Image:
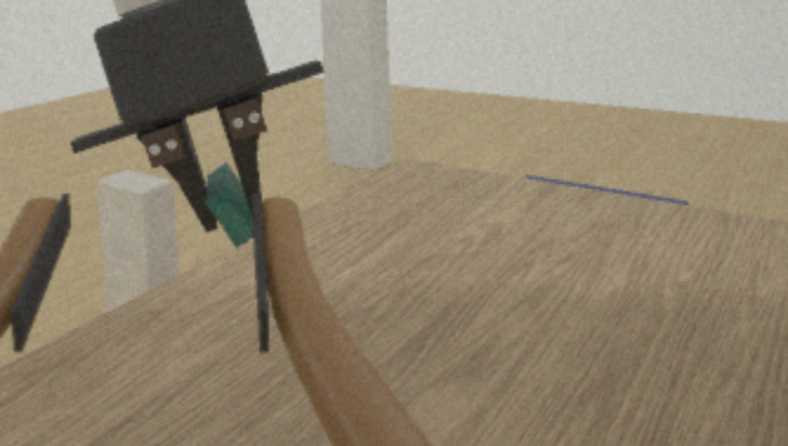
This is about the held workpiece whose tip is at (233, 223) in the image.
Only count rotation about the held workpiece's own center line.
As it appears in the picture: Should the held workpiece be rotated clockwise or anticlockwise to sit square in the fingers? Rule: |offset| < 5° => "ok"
Clockwise

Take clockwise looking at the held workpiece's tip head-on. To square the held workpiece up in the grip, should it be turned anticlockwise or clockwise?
Clockwise

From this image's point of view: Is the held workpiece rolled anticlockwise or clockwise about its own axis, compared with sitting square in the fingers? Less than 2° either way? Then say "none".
Anticlockwise
